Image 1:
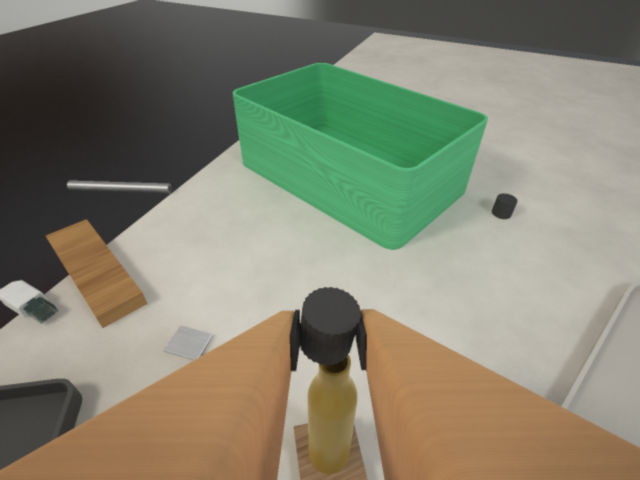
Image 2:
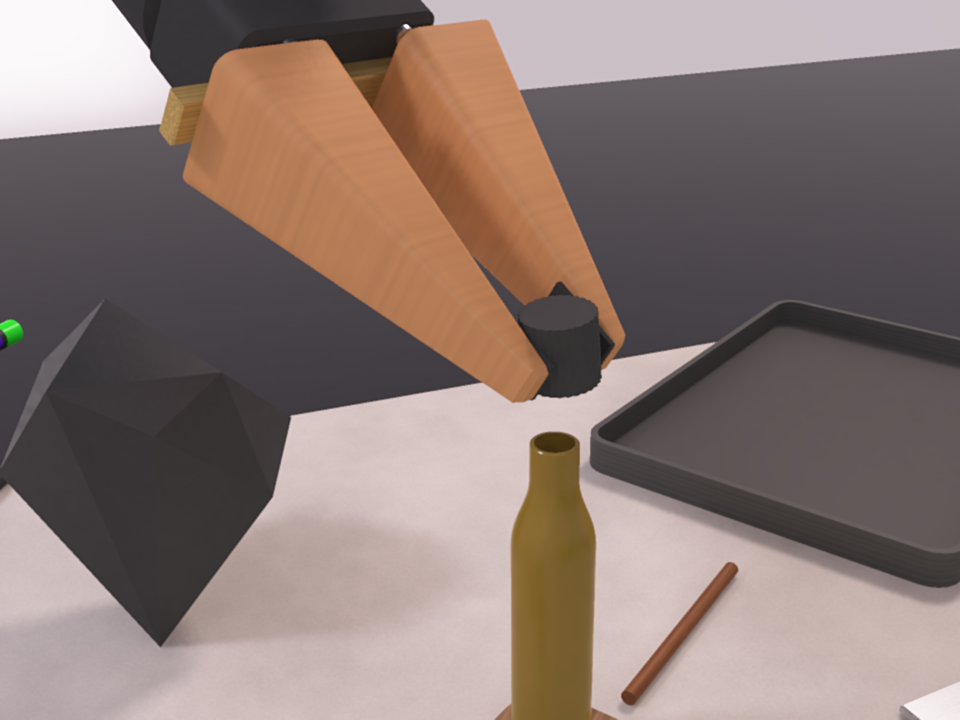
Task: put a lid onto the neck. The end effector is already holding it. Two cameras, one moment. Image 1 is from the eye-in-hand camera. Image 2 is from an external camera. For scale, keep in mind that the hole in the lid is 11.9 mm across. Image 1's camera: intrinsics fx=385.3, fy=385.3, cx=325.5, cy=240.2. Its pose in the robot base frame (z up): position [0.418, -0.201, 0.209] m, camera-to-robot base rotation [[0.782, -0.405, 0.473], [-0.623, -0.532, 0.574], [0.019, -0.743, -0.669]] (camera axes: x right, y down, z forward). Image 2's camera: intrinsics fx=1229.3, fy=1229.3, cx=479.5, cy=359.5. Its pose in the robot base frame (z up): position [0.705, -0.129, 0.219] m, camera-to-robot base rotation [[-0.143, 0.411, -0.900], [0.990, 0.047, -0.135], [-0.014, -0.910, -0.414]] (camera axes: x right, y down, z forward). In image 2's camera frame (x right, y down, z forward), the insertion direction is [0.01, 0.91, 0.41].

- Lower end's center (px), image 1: (325, 340)
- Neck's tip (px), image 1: (334, 360)
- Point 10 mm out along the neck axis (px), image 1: (335, 344)
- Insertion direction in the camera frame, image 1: [-0.02, 0.74, 0.67]
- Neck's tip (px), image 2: (554, 442)
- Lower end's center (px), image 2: (562, 378)
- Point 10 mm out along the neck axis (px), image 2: (555, 402)
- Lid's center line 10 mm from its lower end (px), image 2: (559, 338)
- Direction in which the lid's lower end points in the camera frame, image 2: [0.09, 0.88, 0.47]
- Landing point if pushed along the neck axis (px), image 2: (561, 435)
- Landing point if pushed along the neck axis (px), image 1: (324, 364)
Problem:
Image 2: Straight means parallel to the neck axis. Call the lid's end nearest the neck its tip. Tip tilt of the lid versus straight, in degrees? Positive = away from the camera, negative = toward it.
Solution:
+4°
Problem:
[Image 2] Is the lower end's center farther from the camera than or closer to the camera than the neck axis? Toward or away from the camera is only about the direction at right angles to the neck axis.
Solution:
Farther
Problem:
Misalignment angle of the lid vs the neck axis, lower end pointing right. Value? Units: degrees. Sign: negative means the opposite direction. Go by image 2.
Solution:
+4
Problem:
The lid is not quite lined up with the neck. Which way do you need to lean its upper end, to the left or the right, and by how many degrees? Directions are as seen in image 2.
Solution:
To the right, 4°
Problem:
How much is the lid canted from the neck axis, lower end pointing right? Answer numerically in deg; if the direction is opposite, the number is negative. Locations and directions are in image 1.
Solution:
-6
